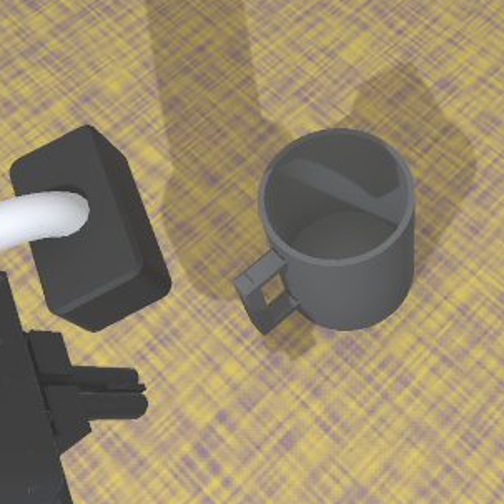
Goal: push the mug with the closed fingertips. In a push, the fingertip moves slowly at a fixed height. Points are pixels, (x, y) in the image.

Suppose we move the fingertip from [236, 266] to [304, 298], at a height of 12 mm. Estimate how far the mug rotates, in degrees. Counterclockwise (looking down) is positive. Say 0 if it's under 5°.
21
